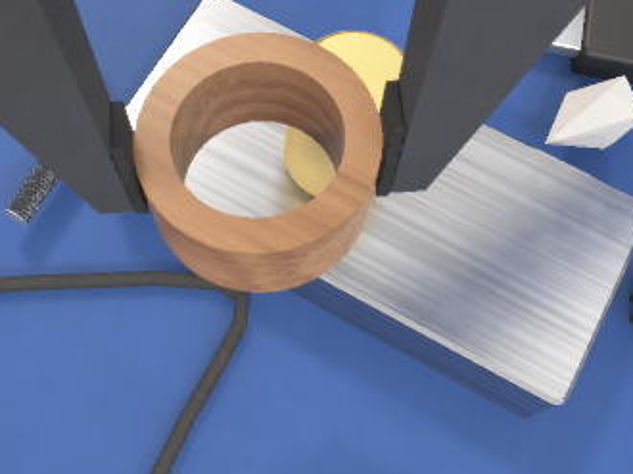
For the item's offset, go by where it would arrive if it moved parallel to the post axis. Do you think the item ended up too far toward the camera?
Yes
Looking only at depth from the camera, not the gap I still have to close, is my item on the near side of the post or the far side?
It's on the near side.
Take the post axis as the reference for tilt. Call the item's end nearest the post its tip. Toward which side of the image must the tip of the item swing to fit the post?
Left
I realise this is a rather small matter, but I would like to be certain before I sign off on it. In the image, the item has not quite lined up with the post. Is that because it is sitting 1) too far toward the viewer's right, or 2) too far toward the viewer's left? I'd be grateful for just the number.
2
